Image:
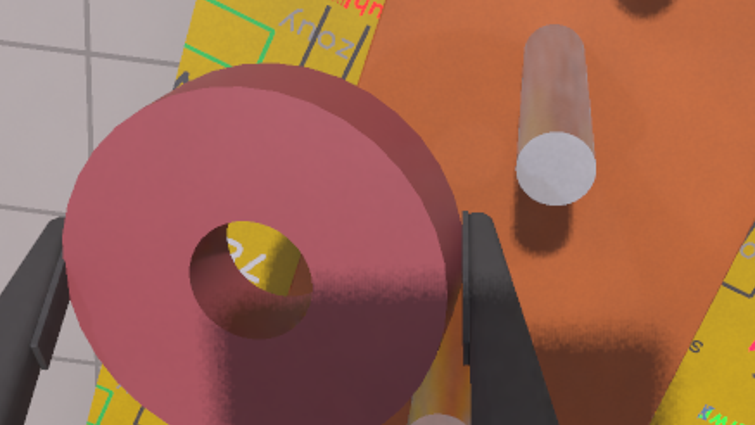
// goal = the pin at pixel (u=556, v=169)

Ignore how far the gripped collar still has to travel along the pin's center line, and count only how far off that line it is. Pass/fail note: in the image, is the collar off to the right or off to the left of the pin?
Off to the left

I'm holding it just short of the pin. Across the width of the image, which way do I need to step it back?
To the right.

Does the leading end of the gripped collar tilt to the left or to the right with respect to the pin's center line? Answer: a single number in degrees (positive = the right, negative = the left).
6.3

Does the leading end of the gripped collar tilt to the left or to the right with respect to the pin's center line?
right

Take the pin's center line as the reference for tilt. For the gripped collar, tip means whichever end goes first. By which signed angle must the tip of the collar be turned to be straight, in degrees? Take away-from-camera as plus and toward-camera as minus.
-3.8°

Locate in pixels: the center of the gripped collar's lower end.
(283, 242)

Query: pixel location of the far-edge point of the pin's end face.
(546, 204)

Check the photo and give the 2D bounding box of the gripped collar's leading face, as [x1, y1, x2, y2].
[111, 62, 464, 404]

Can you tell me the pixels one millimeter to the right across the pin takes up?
6.9

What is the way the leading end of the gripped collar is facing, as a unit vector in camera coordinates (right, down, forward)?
[0.15, -0.31, 0.94]

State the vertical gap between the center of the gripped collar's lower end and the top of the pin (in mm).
28.8 mm

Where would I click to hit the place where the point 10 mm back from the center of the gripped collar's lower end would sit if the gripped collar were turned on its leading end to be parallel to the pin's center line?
(264, 281)

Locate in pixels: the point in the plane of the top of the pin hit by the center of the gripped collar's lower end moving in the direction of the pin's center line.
(326, 153)

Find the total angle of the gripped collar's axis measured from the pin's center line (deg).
7.3°
